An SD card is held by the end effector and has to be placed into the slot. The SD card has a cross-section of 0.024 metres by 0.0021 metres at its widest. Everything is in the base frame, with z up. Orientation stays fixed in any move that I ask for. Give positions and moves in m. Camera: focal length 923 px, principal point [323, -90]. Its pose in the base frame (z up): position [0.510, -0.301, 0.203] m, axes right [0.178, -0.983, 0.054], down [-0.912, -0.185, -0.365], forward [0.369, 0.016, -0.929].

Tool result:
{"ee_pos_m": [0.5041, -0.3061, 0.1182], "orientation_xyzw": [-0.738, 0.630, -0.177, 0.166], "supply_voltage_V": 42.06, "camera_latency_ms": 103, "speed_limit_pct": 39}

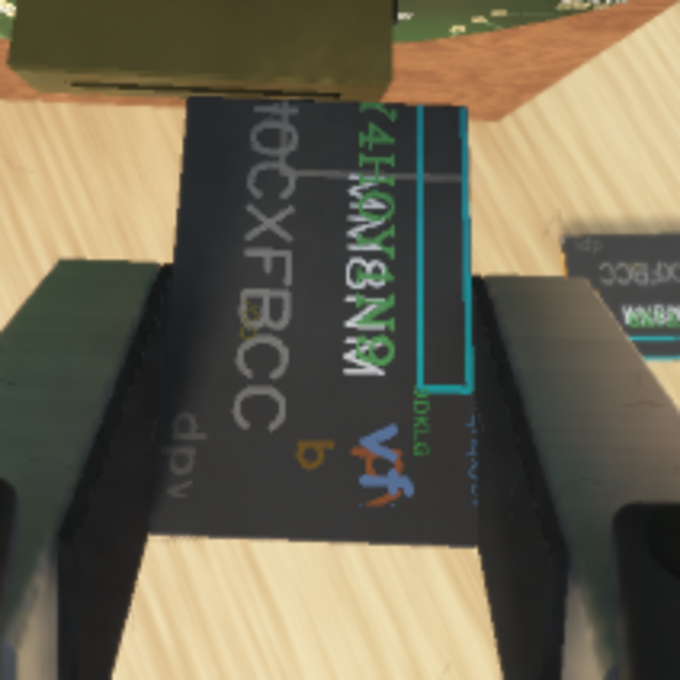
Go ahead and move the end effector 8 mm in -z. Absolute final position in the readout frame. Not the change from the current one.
[0.5041, -0.3061, 0.1102]
